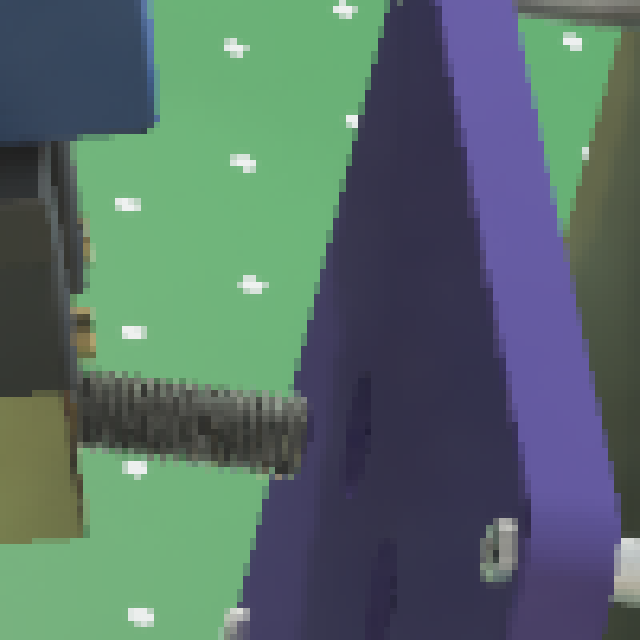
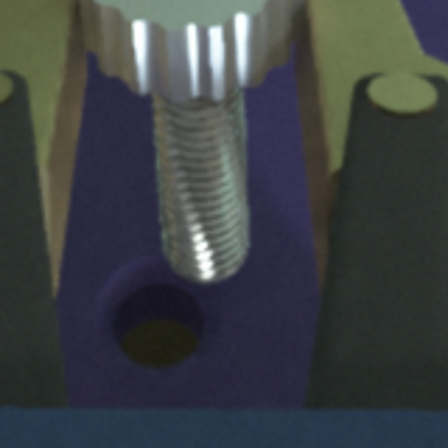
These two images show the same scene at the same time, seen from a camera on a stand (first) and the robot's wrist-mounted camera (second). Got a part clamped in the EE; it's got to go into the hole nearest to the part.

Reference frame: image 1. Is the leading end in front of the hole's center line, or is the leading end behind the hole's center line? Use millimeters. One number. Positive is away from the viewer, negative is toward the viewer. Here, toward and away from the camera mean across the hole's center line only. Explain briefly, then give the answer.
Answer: Image 1: leading end at (300,438), hole at (357,435)
Image 2: leading end at (206,245), hole at (158,312)
Let g be the gap along the axis, d the offset away from image 1's camera, and s the offset downward in image 1
s ≈ 1.0 mm
In image 1 it looks 4.9 mm out along the axis: 0.98 g + 0.17 d = 4.9
In image 2 it looks 4.5 mm across the axis (right is positive): 0.87 d - 0.5 s = 4.5
Solving: g = 4.0 mm, d = 5.7 mm
Answer: 5.7

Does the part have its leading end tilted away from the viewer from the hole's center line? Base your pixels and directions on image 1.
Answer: yes

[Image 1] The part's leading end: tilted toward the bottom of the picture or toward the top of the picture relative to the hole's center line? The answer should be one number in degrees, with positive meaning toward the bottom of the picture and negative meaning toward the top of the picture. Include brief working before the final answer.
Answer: Leading end at (300,438)
10 mm back along its center line: (189,423)
If it were straight, that would be at (188,423)
The difference has a component of 0.4 px toward the bottom of the picture
At about 10.98 px/mm, that's 0.4 / 10.98 = 0.0 mm
Its back end leans asin(0.0 / 10) = 0° that way
Answer: 0
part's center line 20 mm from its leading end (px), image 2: (197,94)
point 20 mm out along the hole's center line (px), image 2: (155,160)
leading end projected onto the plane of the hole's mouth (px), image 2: (205,273)
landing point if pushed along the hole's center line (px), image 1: (344,444)

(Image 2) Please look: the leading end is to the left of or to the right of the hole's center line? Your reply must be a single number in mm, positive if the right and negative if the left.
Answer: 4.4

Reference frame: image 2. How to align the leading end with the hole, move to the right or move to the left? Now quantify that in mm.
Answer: 4.4 mm left
